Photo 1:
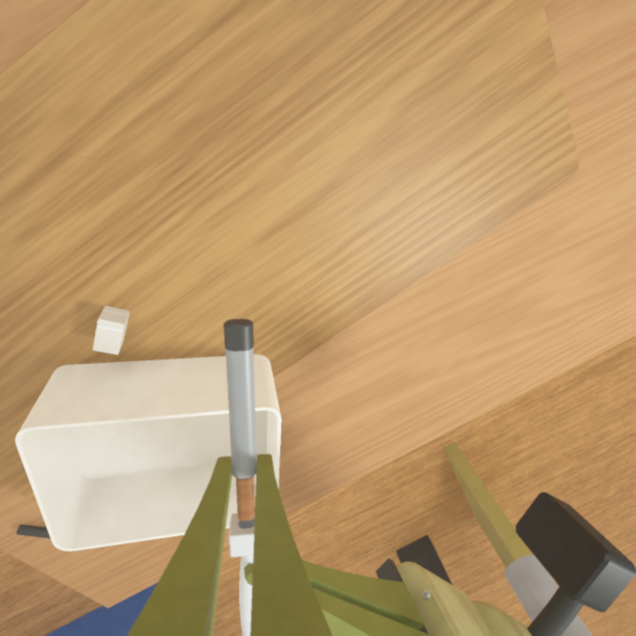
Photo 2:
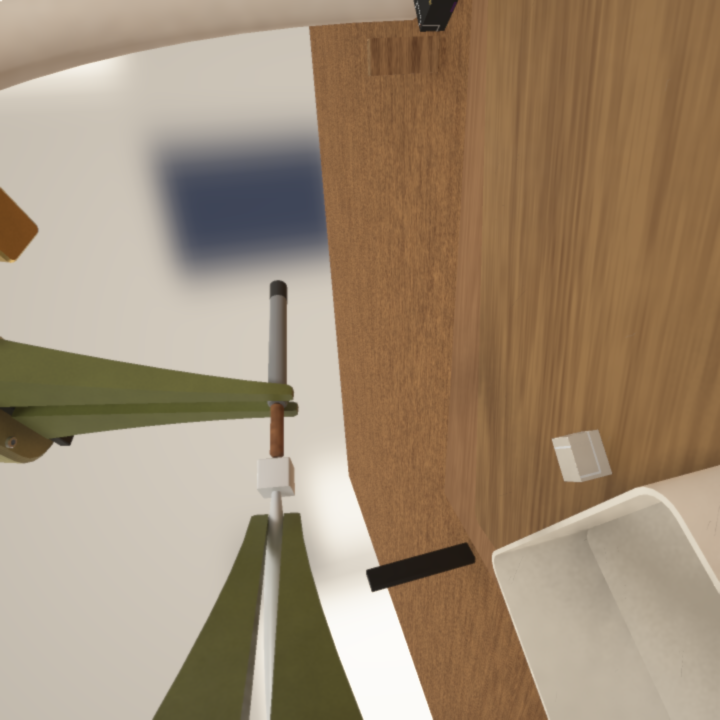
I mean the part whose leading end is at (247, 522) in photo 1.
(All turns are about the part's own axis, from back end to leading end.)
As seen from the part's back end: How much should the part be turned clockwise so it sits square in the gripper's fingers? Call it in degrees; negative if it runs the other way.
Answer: 7
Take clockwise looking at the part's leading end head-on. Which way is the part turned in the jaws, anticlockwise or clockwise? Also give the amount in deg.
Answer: 7° clockwise
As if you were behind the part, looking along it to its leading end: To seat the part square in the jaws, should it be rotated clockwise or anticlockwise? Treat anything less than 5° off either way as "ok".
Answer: Clockwise
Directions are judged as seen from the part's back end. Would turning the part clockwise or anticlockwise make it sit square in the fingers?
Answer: Clockwise
